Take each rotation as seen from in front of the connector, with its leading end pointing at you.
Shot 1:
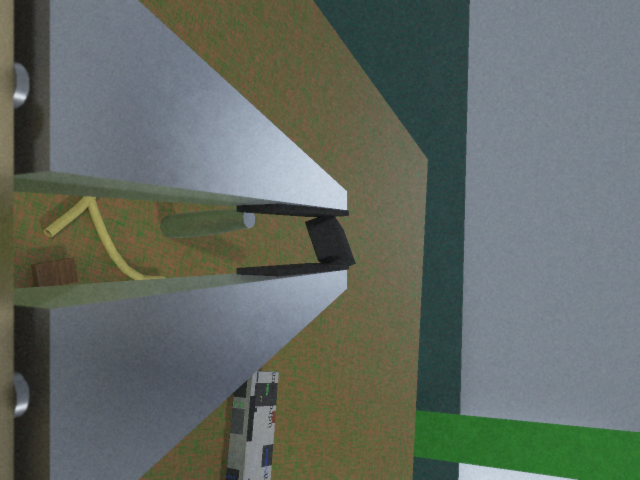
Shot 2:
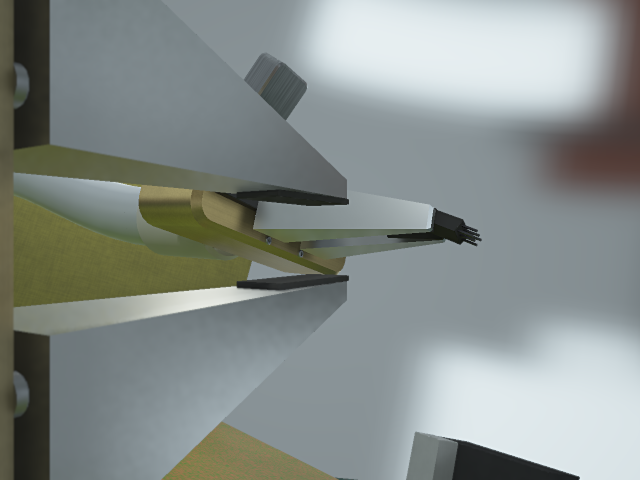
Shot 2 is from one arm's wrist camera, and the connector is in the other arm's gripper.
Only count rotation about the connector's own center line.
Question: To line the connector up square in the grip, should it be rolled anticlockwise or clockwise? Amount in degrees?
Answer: 21° anticlockwise

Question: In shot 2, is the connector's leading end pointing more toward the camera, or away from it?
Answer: toward

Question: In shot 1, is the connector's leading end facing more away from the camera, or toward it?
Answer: away

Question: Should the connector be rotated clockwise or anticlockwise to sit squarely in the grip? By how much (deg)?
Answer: 21° anticlockwise
